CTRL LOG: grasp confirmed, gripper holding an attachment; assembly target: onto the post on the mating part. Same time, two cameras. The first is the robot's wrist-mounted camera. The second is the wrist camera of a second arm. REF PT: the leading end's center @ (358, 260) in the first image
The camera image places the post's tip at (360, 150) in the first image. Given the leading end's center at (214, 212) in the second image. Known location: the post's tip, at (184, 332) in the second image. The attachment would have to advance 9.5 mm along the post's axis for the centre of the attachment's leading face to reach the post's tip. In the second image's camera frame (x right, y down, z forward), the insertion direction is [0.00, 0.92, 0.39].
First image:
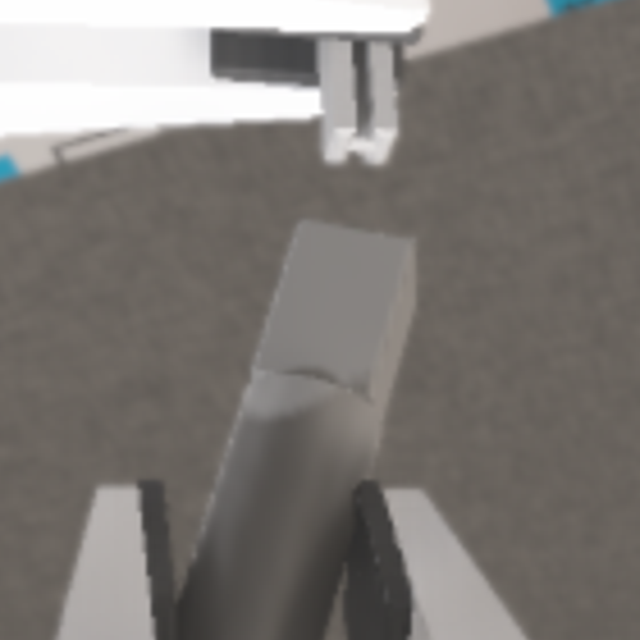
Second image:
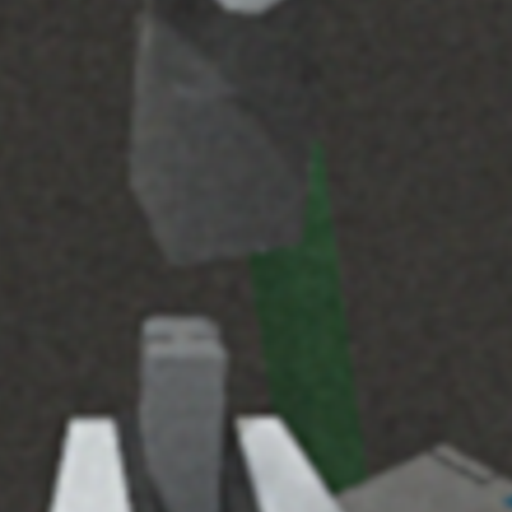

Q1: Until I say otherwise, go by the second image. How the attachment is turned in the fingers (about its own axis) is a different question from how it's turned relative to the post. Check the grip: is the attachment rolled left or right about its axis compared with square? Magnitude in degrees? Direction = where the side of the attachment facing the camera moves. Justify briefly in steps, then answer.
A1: Across its leading end, its midline runs from (148, 224) to (280, 200)
Square in the fingers, that would run from (145, 216) to (283, 208)
So it's rolled about 10° right
Answer: 10 deg right
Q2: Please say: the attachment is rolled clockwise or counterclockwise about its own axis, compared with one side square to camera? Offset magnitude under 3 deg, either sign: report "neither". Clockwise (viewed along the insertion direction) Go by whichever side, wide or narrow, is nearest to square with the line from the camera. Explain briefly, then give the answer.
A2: Across its leading end, its midline runs from (148, 224) to (280, 200)
Square to the camera, that would run from (145, 206) to (285, 218)
So it's rolled about 22° counterclockwise
Answer: Counterclockwise
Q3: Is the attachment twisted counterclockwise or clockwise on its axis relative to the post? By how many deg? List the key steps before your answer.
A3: Across its leading end, its midline runs from (148, 224) to (280, 200)
Matched to the post, that would run from (145, 214) to (284, 210)
So it's rolled about 12° counterclockwise
Answer: 12 deg counterclockwise
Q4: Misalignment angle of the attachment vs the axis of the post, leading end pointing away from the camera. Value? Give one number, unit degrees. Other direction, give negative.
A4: +18
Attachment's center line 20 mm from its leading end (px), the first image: (295, 469)
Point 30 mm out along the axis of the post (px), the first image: (383, 482)
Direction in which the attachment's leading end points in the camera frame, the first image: [0.32, -0.81, 0.50]
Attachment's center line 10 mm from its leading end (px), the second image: (224, 99)
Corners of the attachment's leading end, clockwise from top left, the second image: (127, 179), (257, 157), (305, 245), (169, 270)
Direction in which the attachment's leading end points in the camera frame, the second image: [0.01, 0.76, 0.65]
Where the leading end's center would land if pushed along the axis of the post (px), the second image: (209, 334)
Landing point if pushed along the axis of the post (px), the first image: (352, 161)
